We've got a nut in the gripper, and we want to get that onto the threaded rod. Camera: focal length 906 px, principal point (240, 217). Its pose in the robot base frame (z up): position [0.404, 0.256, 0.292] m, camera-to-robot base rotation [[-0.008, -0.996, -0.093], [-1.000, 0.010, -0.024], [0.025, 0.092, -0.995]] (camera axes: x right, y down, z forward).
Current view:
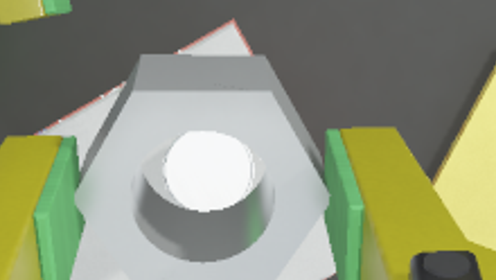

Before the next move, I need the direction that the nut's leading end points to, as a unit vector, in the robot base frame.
[0.37, 0.00, -0.93]

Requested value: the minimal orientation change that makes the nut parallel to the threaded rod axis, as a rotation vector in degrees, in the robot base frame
[0, 22, 0]

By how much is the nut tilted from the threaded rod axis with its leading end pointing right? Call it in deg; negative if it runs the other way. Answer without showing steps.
0

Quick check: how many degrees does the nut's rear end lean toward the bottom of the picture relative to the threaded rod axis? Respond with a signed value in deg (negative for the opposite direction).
22

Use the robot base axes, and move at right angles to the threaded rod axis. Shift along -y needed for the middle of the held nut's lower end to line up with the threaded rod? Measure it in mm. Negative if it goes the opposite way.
0.1

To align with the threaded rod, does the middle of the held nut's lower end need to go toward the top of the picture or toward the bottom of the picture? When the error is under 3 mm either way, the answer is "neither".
down

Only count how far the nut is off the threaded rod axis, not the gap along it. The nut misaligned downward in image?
No
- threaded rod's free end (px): (208, 170)
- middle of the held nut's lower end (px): (203, 152)
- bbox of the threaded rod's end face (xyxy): [166, 128, 250, 212]
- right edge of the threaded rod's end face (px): (250, 170)
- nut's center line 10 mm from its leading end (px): (203, 178)
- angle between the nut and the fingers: 0°
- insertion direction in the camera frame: [-0.02, -0.09, 1.00]
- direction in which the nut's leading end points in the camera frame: [-0.03, -0.45, 0.89]

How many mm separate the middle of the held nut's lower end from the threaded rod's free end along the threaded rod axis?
Hard to tell when looking along the axis: roughly 40 to 61 mm. A side view would help.
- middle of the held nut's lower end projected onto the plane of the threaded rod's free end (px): (207, 147)
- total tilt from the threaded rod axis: 22°
